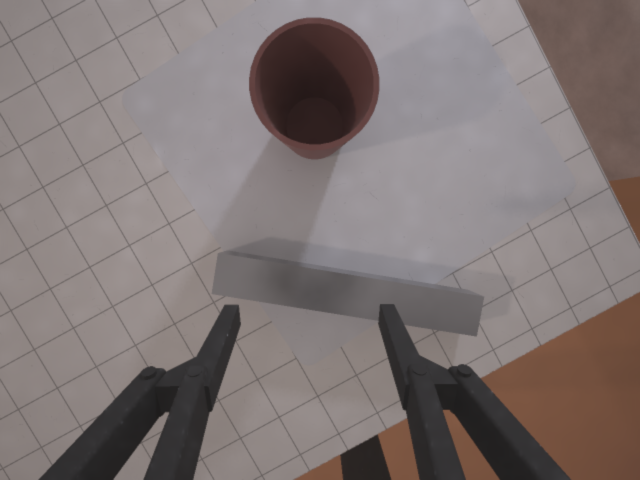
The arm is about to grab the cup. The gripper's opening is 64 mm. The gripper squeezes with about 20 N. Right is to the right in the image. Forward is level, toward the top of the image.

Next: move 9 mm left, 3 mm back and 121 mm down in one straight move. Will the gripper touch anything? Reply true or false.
true
